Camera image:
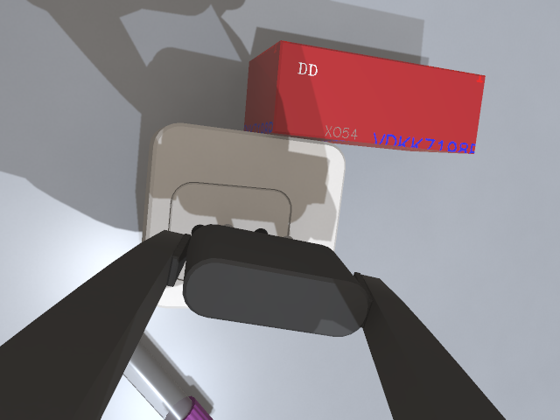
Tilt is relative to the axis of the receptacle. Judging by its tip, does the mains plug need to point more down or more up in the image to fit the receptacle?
down

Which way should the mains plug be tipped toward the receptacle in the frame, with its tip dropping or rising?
dropping

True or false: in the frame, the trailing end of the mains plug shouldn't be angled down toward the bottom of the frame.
True

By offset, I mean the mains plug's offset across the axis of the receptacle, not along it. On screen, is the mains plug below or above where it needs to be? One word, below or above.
below

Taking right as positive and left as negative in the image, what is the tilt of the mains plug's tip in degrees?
9°

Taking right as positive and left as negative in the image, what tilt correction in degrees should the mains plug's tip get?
-9°

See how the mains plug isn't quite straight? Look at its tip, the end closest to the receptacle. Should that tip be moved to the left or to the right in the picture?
Left

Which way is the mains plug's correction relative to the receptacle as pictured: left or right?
Left

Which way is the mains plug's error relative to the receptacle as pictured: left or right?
Right

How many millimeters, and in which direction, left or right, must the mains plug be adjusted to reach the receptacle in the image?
8.0 mm, left

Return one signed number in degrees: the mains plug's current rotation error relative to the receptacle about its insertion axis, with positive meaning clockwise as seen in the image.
6

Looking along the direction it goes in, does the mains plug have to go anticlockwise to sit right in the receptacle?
Yes
